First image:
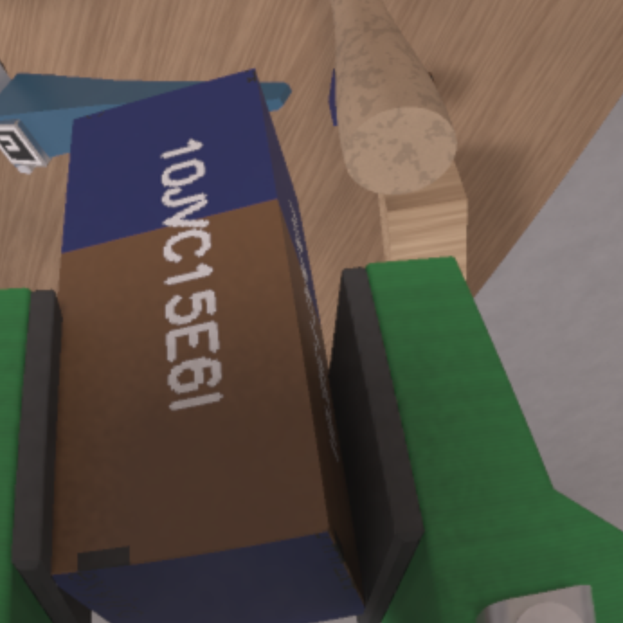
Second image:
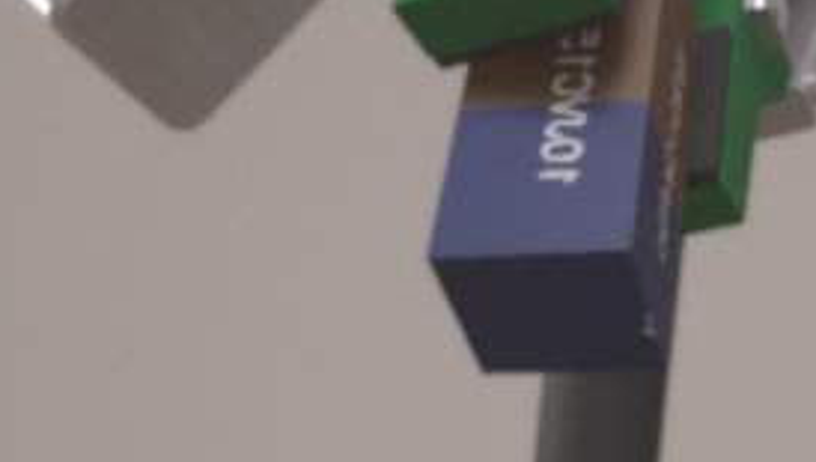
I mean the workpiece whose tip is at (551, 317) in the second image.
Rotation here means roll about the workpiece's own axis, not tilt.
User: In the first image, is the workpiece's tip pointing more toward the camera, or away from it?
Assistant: Away

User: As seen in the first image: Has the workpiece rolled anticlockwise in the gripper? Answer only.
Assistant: Yes

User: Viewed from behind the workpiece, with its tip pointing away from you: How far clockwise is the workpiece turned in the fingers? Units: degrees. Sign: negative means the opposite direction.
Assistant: -15

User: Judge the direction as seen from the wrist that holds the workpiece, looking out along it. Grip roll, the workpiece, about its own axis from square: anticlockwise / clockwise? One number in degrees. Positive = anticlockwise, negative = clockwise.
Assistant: 15
